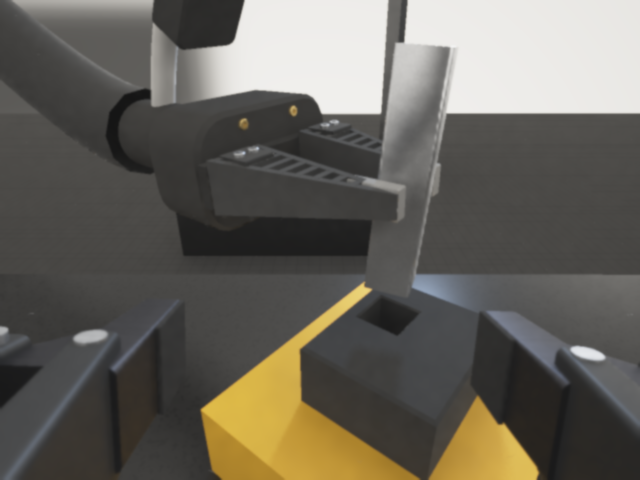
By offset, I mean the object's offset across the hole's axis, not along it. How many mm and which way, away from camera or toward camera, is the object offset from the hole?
2 mm toward the camera.

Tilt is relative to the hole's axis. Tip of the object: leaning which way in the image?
Left

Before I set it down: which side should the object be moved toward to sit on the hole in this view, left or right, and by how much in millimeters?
Right, 1 millimeter

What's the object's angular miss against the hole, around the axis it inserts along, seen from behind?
18 degrees counterclockwise

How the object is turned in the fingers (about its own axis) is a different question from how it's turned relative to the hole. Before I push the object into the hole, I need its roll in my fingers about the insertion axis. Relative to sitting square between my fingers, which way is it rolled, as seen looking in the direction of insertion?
Counterclockwise

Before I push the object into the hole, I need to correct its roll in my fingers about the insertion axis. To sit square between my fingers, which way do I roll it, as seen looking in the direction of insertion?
Clockwise

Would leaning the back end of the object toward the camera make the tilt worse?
No

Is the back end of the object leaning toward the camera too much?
No

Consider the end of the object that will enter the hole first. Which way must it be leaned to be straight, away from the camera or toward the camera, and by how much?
Away from the camera, 2°
